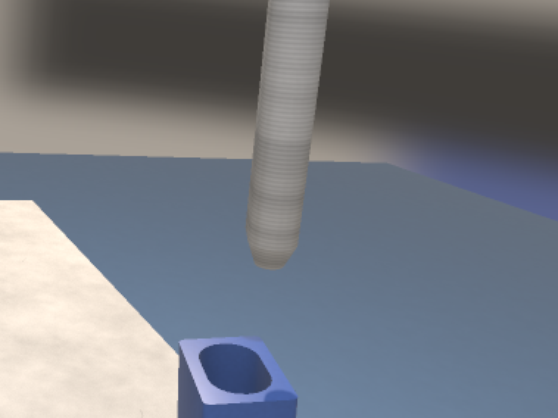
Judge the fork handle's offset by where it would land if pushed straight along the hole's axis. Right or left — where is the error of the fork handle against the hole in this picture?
Right

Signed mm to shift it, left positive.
4.0 mm

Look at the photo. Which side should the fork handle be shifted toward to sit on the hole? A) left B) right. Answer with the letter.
A

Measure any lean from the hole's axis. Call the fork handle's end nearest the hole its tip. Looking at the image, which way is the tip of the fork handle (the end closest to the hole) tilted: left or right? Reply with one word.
left

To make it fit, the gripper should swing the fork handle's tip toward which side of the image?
Right

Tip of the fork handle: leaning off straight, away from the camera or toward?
Away

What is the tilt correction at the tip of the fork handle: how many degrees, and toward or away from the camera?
2° toward the camera

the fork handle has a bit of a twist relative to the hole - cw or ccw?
cw

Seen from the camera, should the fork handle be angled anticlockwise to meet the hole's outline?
Yes

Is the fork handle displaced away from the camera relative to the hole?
Yes

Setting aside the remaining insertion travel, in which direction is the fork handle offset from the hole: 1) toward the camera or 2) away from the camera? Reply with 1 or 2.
2
